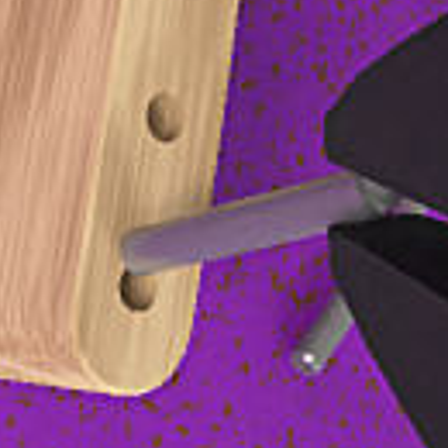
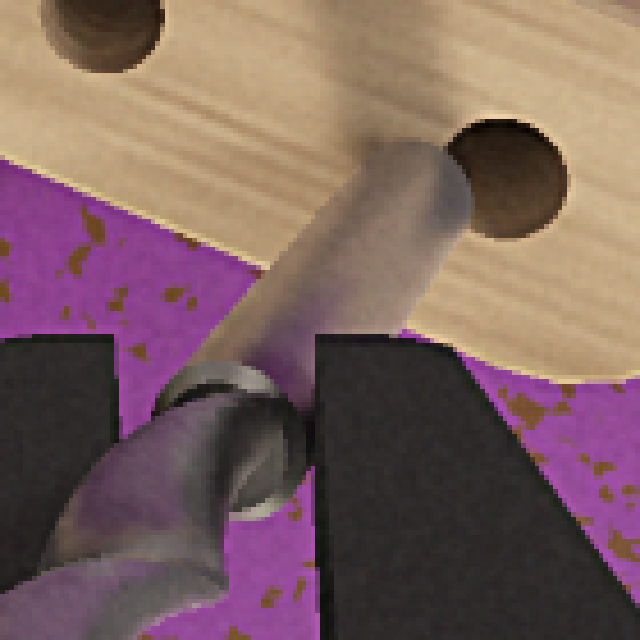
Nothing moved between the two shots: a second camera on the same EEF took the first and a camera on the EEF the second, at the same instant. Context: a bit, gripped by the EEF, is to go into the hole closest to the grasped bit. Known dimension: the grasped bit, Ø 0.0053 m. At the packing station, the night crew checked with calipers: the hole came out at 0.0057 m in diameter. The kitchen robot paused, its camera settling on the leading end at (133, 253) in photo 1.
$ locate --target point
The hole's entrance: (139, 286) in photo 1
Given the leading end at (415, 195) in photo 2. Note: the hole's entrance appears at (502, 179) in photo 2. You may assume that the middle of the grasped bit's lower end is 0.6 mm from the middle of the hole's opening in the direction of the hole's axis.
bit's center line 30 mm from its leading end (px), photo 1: (364, 193)
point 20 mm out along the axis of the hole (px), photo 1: (276, 290)
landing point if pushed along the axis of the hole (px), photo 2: (415, 190)
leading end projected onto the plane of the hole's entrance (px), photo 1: (130, 253)
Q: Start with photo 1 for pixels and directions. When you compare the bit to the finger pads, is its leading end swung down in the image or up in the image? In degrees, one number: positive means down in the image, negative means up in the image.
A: 16.1
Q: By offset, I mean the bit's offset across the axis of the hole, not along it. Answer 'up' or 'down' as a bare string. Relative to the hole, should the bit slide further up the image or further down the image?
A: down
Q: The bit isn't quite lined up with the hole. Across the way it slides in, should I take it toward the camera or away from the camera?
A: away
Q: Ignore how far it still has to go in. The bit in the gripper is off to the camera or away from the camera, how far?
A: To the camera, 1.5 mm.
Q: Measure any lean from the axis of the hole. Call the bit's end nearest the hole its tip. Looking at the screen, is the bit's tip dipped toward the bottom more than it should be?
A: Yes
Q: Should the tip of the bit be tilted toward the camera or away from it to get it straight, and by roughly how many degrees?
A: Away from the camera, 5.3°
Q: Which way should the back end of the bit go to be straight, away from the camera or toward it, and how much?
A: Toward the camera, 5.3 degrees.
